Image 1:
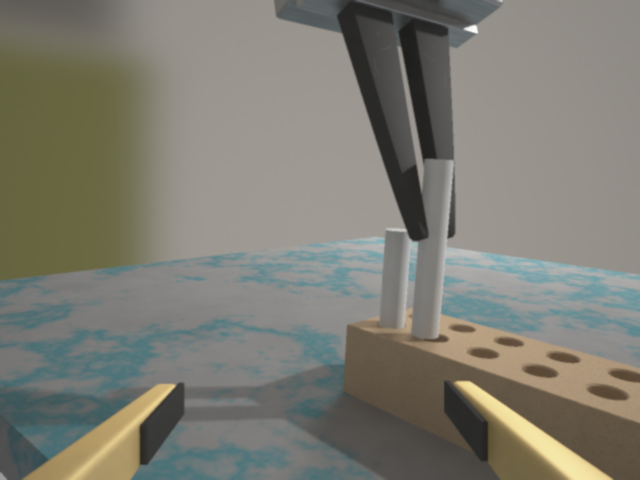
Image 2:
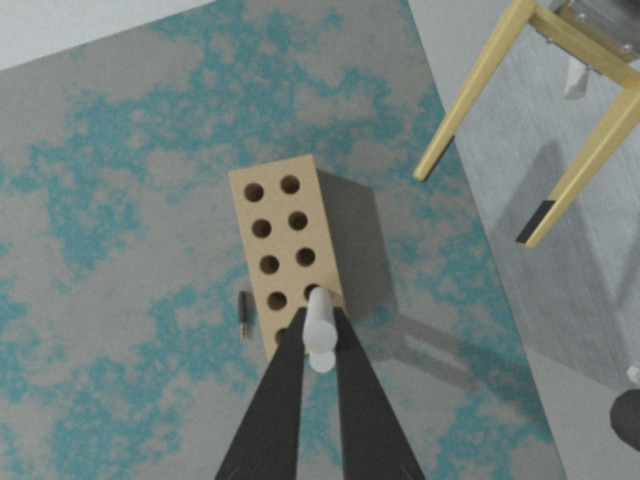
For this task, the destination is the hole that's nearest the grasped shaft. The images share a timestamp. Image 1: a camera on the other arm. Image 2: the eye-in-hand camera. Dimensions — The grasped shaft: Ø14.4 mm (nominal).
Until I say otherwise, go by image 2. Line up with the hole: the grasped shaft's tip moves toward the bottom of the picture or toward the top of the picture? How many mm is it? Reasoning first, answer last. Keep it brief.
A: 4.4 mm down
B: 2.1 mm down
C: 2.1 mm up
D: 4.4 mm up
Tip at (319, 296), hole at (313, 293)
Gap along the axis ≈ 1.6 mm
Pushed straight in, it lands at (319, 296)
Its miss has a component of 2.8 px toward the bottom of the picture
Scale that way ≈ 1.33 px/mm
Offset = 2.8 / 1.33 = 2.1 mm
So: C

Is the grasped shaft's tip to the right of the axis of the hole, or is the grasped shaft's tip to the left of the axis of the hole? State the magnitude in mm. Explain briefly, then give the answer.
Tip at (319, 296), hole at (313, 293)
Gap along the axis ≈ 1.6 mm
Pushed straight in, it lands at (319, 296)
Its miss has a component of 6.1 px right
Scale that way ≈ 1.33 px/mm
Offset = 6.1 / 1.33 = 4.6 mm
So: 4.6 mm right

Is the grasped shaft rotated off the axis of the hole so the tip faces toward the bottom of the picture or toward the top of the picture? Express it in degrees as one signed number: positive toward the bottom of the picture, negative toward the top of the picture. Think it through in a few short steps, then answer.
Tip at (319, 296)
50 mm back along its center line: (319, 313)
If it were straight, that would be at (319, 313)
The difference has a component of 0.0 px toward the top of the picture
At about 1.75 px/mm, that's 0.0 / 1.75 = 0.0 mm
Its back end leans asin(0.0 / 50) = 0° that way
So: 0
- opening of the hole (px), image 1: (433, 337)
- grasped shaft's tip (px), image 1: (424, 334)
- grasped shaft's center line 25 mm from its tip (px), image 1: (428, 288)
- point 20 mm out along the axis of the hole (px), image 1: (436, 300)
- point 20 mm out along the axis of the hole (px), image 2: (313, 298)
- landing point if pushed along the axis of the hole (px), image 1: (424, 337)

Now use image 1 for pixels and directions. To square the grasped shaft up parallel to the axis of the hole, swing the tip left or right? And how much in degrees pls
0°
